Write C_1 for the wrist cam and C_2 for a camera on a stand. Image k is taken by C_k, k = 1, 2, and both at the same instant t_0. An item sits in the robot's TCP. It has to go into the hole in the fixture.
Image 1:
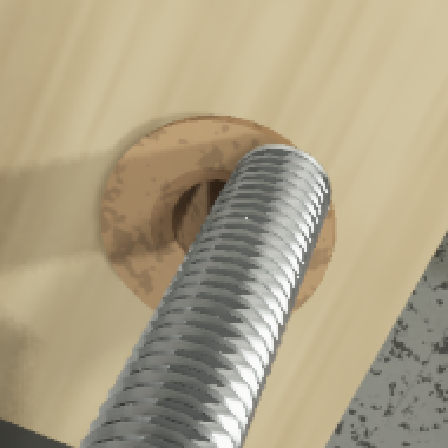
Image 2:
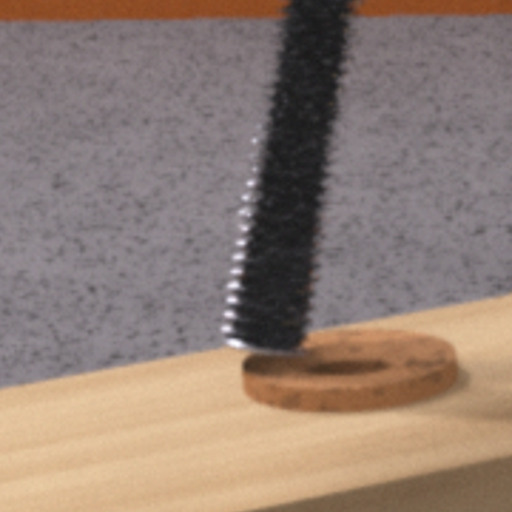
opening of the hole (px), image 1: (218, 231)
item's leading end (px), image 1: (284, 184)
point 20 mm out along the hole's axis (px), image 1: (171, 293)
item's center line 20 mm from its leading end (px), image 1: (238, 284)
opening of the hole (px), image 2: (348, 357)
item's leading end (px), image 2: (263, 350)
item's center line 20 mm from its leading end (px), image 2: (288, 199)
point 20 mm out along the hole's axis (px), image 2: (338, 208)
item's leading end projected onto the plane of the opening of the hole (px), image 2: (264, 363)
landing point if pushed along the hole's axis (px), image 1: (287, 180)
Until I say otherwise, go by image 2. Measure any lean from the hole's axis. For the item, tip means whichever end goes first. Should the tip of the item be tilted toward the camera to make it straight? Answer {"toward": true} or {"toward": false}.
{"toward": false}
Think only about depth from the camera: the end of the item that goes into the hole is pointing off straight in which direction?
Toward the camera
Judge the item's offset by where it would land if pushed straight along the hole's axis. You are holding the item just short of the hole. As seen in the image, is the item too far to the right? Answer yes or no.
No
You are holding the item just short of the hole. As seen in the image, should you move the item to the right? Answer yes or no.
Yes
